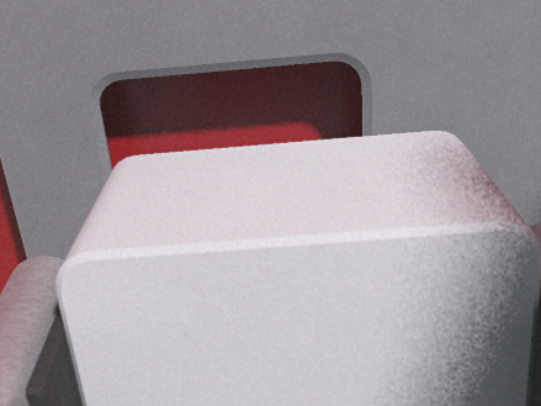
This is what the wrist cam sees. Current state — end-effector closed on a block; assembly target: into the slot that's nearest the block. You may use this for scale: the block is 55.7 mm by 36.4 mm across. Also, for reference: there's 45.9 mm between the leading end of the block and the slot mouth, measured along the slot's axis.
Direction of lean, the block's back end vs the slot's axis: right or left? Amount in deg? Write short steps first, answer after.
Leading end at [290, 246]
30 mm back along its center line: [299, 357]
If it were straight, that would be at [302, 366]
The difference has a component of 3.3 px left
At about 7.98 px/mm, that's 3.3 / 7.98 = 0.4 mm
Its back end leans asin(0.4 / 30) = 1° that way, so its leading end points right
=> left, 1 degree

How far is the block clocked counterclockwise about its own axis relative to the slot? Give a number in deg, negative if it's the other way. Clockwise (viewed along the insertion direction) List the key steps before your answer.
Across its leading end, its midline runs from [128, 258] to [458, 234]
Matched to the slot, that would run from [128, 257] to [458, 235]
So it's rolled about 0°
=> 0

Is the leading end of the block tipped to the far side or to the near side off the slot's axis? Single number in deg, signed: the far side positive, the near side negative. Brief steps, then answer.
If it were straight, the block would be seen about 30° from end-on
It's seen about 28° from end-on
Its back end leans 30 - 28 = 2° to the near side, so its leading end points to the far side
=> 2

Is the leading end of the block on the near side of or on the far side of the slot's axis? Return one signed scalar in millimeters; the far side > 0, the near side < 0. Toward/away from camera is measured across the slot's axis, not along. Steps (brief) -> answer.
Leading end at [290, 246], slot at [234, 154]
Gap along the axis ≈ 45.9 mm
Pushed straight in, it lands at [280, 143]
Its miss has a component of 10.1 px to the near side
Scale that way ≈ 4.17 px/mm
Offset = 10.1 / 4.17 = 2.4 mm
=> -2.4
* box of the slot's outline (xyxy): [93, 59, 364, 237]
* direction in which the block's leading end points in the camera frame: [0.03, -0.41, 0.91]
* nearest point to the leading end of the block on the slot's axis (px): [229, 260]
